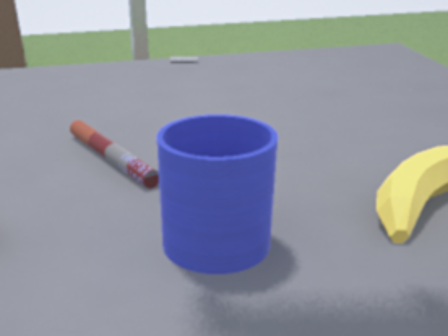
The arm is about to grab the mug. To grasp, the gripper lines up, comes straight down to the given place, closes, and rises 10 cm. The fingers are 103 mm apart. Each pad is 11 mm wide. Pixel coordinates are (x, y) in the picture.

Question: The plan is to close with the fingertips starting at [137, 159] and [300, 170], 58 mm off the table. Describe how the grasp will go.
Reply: It's held firmly, and lifts cleanly.
